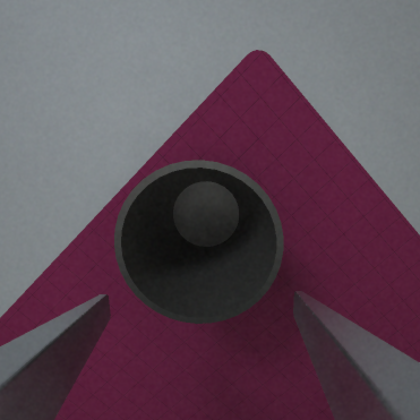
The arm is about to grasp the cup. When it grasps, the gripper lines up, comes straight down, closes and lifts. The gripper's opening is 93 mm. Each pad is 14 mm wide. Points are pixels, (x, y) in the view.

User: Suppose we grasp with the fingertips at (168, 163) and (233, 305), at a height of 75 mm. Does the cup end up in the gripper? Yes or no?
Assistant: Yes
